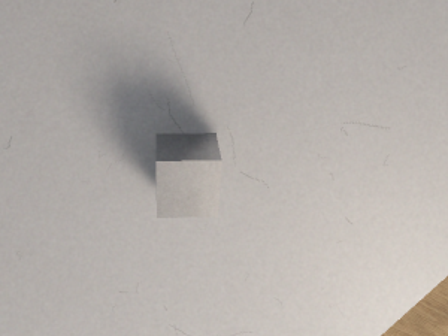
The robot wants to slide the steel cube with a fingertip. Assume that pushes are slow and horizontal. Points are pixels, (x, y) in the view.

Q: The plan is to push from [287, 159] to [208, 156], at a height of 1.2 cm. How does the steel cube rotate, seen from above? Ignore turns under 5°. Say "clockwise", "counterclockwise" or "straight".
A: counterclockwise
